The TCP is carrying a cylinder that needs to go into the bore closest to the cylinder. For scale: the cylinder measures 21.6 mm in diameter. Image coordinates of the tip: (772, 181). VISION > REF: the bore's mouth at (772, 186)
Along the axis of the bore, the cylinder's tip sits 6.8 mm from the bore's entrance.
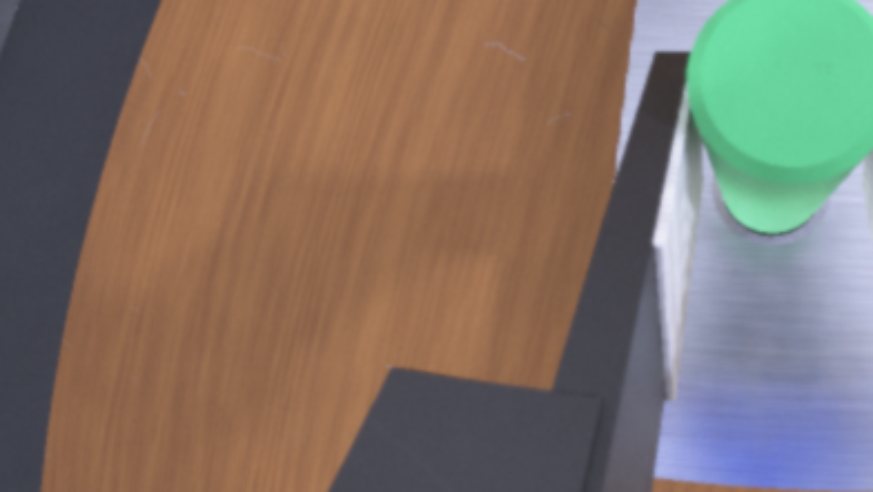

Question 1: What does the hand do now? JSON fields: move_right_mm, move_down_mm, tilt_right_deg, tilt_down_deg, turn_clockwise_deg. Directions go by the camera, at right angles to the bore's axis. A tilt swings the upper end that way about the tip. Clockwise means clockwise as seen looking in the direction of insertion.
{"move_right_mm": 0.0, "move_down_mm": 0.1, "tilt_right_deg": 0, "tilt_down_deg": 0, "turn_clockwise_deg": 0}
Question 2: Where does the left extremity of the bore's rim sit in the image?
(721, 186)
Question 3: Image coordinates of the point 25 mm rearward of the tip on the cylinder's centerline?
(776, 165)
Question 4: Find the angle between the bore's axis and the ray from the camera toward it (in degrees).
7
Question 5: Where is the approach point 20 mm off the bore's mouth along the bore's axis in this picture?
(774, 174)
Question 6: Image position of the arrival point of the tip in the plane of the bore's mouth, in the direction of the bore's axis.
(772, 185)
